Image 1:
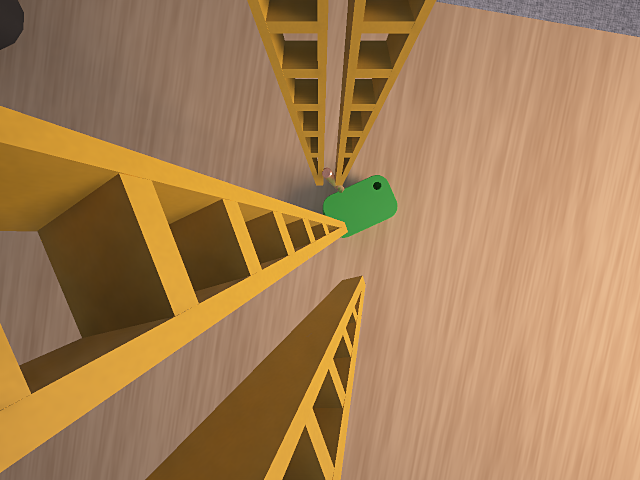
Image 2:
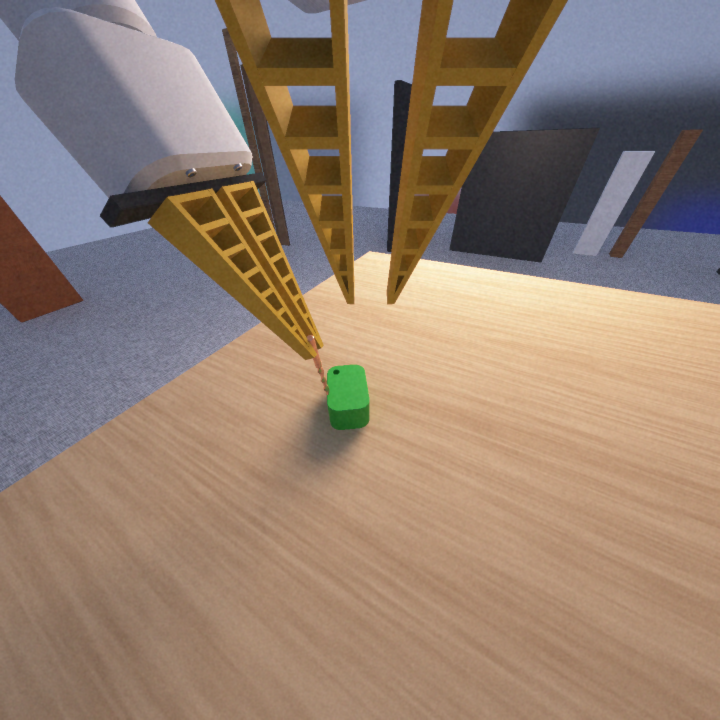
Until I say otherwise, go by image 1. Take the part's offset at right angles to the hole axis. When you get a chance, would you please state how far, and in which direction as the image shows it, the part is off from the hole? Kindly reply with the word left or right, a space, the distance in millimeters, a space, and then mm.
left 31.7 mm
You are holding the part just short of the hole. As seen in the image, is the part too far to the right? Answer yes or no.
No
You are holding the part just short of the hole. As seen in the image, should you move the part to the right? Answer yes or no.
Yes
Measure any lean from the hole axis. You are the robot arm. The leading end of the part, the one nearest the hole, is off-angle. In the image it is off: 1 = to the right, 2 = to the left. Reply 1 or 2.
1
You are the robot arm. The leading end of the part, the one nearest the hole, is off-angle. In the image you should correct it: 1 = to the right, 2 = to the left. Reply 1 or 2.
2
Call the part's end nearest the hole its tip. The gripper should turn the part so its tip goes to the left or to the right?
So the tip goes to the left.
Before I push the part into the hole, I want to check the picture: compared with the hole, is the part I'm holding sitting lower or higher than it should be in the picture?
lower
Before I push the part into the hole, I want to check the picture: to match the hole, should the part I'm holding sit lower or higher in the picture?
higher
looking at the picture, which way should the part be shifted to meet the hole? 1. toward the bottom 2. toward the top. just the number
2
